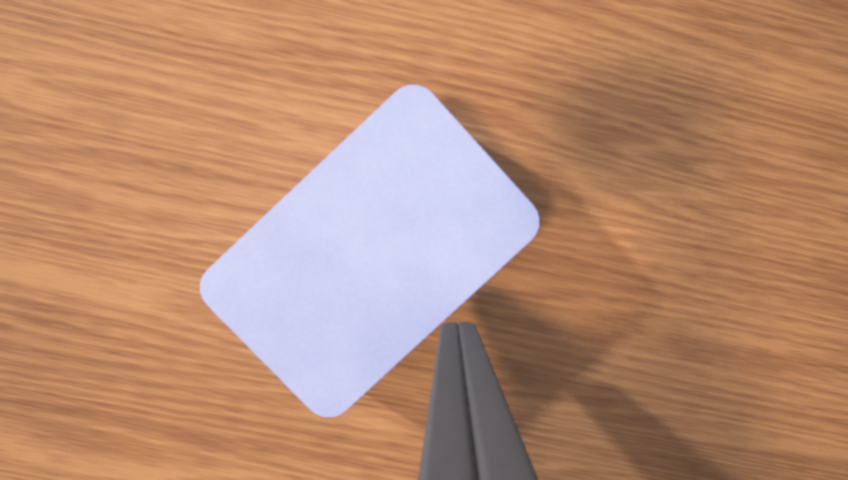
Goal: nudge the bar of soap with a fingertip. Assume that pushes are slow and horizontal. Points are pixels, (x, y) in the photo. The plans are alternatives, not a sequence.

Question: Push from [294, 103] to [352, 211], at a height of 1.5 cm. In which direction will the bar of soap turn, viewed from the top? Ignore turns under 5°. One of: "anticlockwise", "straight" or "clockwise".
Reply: straight

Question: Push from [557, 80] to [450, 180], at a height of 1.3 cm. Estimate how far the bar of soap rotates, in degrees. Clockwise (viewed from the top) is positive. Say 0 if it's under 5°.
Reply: 0

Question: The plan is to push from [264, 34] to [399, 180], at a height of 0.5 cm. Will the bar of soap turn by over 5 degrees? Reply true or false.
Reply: true

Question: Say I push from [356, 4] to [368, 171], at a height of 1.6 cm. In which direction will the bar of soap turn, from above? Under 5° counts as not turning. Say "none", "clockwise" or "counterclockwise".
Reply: clockwise

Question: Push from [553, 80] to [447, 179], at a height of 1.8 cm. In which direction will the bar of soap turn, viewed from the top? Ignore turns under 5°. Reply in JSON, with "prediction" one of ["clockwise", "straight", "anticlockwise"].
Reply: {"prediction": "straight"}

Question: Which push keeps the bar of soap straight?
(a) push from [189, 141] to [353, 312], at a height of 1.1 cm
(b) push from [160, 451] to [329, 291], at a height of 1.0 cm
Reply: (b)

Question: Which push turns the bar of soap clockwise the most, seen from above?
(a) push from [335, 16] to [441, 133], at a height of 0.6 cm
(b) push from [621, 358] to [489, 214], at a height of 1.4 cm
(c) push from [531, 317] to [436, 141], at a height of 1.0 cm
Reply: (a)
